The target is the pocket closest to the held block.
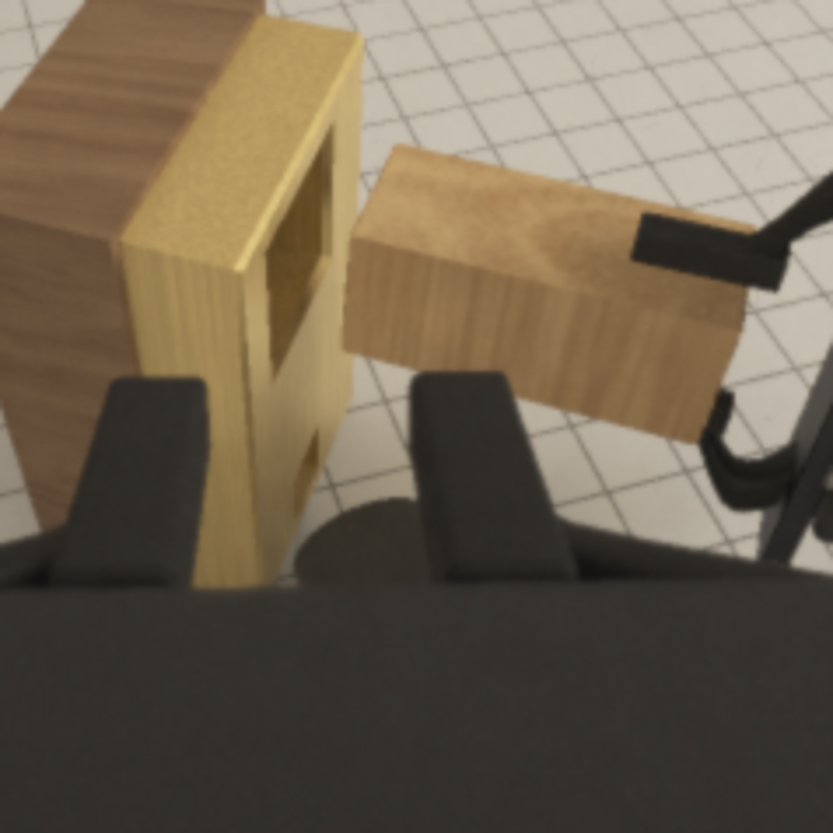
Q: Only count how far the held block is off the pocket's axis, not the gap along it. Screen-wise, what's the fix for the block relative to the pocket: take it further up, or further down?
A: Take it further down on the screen.

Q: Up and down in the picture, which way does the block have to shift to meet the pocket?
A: Down

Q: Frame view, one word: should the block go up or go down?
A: down
